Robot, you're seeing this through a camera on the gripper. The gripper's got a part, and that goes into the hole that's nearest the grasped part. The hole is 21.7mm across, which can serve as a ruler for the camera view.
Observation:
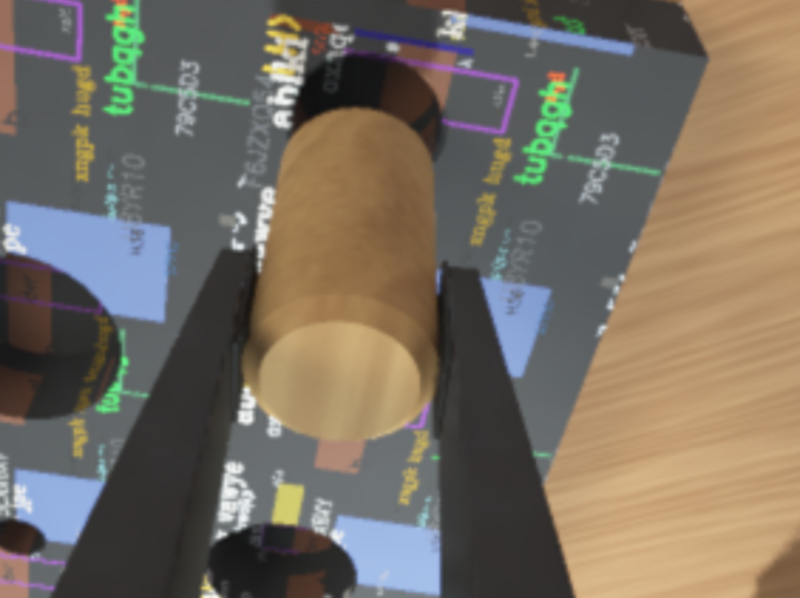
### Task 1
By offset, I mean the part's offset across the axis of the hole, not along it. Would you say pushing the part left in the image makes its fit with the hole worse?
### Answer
Yes
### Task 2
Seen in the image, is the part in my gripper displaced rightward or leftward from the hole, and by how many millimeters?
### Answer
Leftward, 1 mm
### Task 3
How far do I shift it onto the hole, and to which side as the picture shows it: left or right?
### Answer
1 mm to the right
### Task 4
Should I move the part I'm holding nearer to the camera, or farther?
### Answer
I should move it nearer.
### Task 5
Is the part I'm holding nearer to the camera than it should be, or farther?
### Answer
It's farther than it should be.
